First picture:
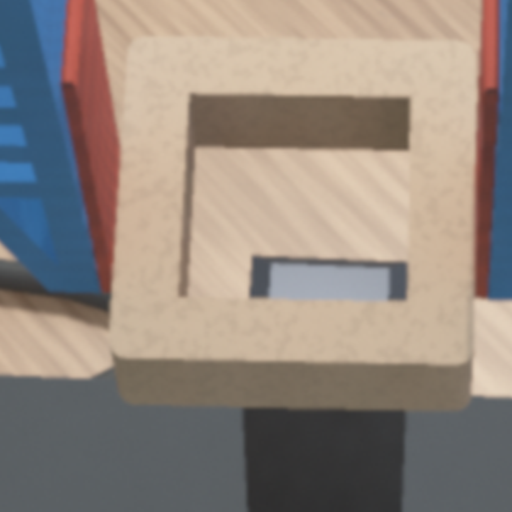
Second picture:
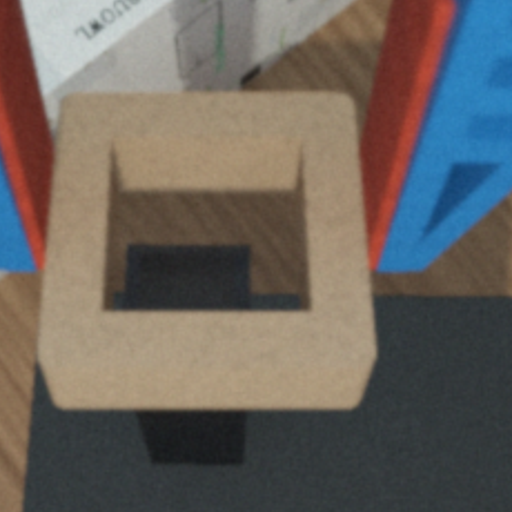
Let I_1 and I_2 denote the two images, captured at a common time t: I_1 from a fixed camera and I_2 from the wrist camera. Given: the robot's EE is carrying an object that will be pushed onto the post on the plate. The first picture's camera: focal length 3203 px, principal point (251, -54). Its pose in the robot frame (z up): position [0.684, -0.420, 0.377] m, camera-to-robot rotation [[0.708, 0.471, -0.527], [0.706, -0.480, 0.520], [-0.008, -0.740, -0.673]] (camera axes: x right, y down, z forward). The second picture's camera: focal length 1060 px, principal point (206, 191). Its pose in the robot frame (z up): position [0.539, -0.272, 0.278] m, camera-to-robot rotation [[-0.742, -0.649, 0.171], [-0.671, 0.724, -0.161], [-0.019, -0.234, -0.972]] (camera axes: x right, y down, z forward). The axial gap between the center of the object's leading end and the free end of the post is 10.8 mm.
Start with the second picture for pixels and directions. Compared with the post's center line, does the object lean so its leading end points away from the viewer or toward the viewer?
Toward

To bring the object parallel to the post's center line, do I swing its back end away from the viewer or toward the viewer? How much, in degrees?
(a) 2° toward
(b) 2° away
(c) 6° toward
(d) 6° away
c

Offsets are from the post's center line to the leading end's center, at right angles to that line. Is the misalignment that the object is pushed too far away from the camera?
No

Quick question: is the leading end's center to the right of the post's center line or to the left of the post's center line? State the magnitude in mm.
Right, 2 mm

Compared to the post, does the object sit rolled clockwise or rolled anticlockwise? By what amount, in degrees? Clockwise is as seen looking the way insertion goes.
Anticlockwise, 1°

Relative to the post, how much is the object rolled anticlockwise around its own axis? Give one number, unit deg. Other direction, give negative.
1
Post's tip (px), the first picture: (327, 317)
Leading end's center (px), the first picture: (299, 247)
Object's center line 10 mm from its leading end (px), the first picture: (296, 198)
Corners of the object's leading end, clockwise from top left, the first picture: (137, 91), (472, 96), (471, 412), (117, 405)
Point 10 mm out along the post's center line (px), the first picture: (327, 261)
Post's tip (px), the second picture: (186, 297)
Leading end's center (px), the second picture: (206, 270)
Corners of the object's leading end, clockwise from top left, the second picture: (71, 149), (341, 149), (362, 409), (50, 409)
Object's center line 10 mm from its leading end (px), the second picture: (206, 222)
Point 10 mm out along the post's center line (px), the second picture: (183, 266)
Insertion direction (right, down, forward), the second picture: [0.02, 0.43, 0.90]
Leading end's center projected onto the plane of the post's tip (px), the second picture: (208, 304)
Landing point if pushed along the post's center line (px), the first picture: (300, 309)
